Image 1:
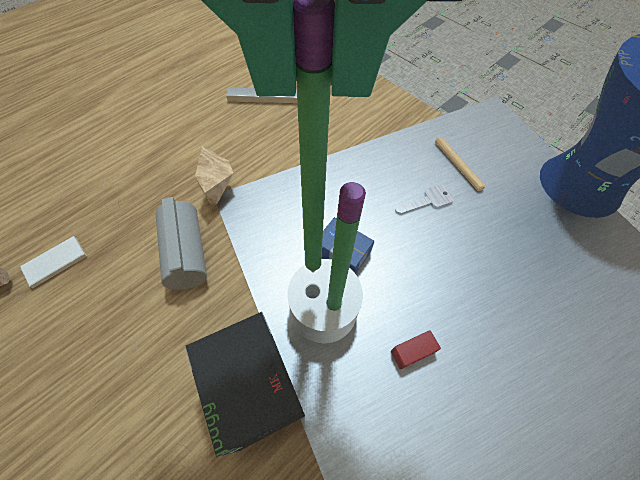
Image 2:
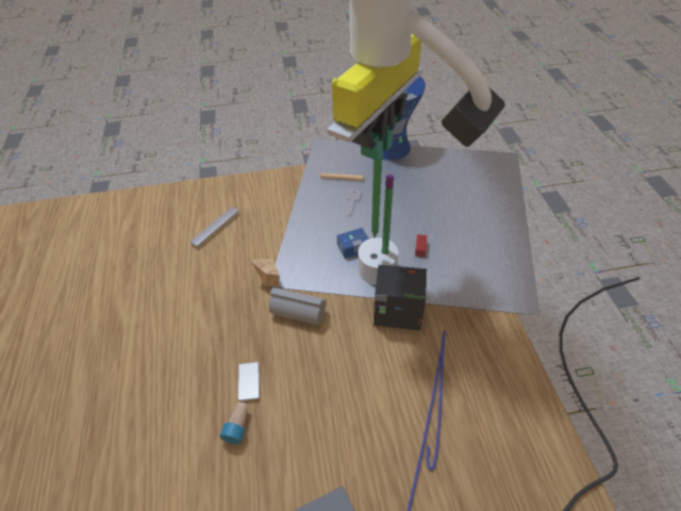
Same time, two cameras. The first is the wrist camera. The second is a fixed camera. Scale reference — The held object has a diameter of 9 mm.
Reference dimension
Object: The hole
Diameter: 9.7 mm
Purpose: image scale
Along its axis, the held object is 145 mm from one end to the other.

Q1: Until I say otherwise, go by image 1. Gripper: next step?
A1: It's lined up and straight, so push it straight in.
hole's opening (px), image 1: [312, 291]
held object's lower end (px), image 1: [313, 272]
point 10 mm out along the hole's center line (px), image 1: [312, 285]
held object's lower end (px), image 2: [374, 238]
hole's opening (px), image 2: [373, 256]
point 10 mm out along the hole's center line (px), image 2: [374, 250]
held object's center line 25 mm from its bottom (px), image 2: [375, 223]
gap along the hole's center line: 31.1 mm
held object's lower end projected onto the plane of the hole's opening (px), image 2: [374, 255]
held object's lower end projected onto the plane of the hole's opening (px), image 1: [313, 291]
